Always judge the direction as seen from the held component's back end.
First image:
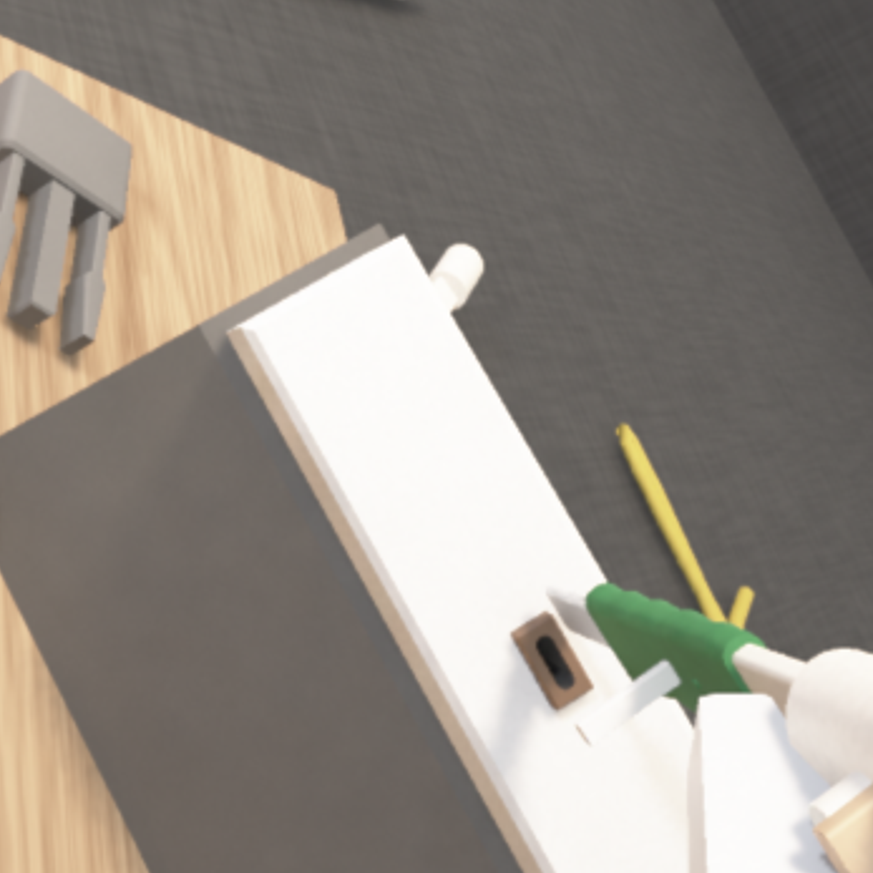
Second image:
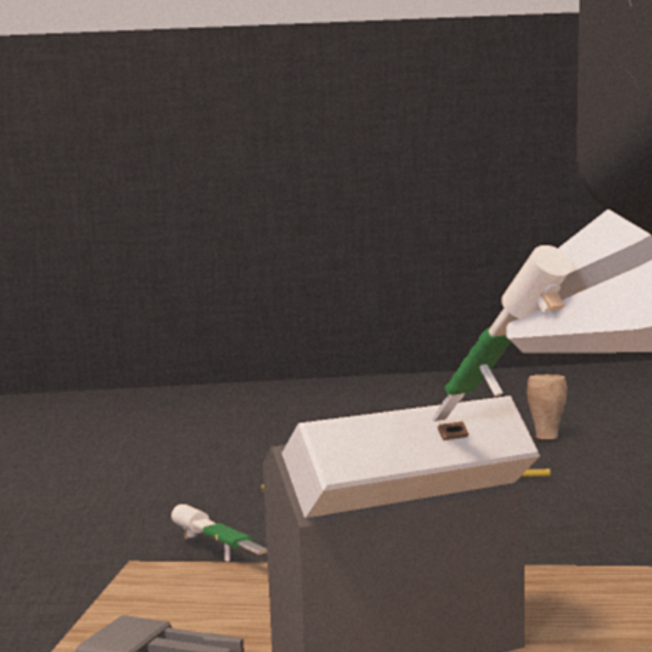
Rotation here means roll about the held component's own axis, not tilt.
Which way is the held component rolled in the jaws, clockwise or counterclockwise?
counterclockwise
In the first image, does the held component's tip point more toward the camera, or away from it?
away
